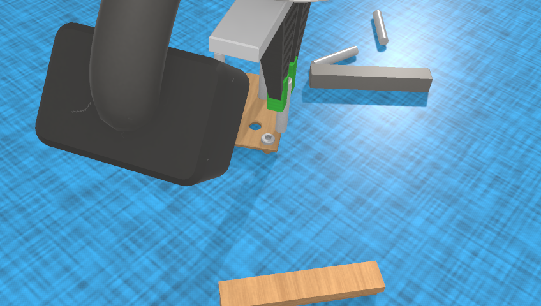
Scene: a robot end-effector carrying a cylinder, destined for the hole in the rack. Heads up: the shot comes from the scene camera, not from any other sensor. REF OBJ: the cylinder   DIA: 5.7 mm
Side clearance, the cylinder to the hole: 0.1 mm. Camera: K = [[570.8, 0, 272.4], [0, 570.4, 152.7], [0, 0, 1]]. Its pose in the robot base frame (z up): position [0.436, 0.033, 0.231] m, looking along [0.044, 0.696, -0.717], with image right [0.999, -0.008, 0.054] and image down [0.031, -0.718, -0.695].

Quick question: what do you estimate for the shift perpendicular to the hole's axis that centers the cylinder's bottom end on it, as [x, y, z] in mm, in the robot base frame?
[-12.6, 3.3, 0.0]
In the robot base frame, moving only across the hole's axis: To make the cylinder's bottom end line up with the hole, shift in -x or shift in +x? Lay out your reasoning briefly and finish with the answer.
Move right ≈ -12.7 mm, along [1.00, -0.05, 0.00]
Move away from the camera ≈ 2.7 mm, along [0.05, 1.00, 0.00]
x: -12.7 × 1.0 + 2.7 × 0.05 = -12.6 mm
=> -x
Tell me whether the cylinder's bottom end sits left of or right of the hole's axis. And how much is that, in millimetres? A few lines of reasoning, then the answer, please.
Leading end at (280, 128), hole at (255, 125)
Gap along the axis ≈ 1.3 mm
Pushed straight in, it lands at (280, 130)
Its miss has a component of 25.6 px right
Scale that way ≈ 2.01 px/mm
Offset = 25.6 / 2.01 = 12.7 mm
=> Right, 12.7 mm
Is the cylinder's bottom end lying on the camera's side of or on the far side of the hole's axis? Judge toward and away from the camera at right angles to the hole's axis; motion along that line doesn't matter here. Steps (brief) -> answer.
Leading end at (280, 128), hole at (255, 125)
Gap along the axis ≈ 1.3 mm
Pushed straight in, it lands at (280, 130)
Its miss has a component of 3.8 px towards the camera
Scale that way ≈ 1.38 px/mm
Offset = 3.8 / 1.38 = 2.8 mm
=> Camera's side
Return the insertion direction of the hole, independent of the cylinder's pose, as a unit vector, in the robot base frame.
[0.00, 0.00, -1.00]
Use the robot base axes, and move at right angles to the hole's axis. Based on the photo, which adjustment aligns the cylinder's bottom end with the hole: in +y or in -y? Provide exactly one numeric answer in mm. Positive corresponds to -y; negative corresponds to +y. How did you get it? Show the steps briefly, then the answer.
Move right ≈ -12.7 mm, along [1.00, -0.05, 0.00]
Move away from the camera ≈ 2.7 mm, along [0.05, 1.00, 0.00]
y: -12.7 × -0.05 + 2.7 × 1.0 = 3.3 mm
=> -3.3
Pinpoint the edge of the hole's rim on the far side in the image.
(255, 121)
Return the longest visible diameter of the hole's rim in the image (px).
12 px
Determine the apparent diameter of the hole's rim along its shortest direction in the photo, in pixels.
8 px
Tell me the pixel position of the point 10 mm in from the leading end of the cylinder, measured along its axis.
(282, 113)
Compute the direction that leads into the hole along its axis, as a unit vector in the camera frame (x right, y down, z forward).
[-0.05, 0.70, 0.72]
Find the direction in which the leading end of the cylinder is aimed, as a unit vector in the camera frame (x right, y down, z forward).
[-0.07, 0.70, 0.71]
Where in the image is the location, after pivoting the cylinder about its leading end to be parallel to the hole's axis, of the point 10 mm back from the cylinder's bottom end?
(282, 113)
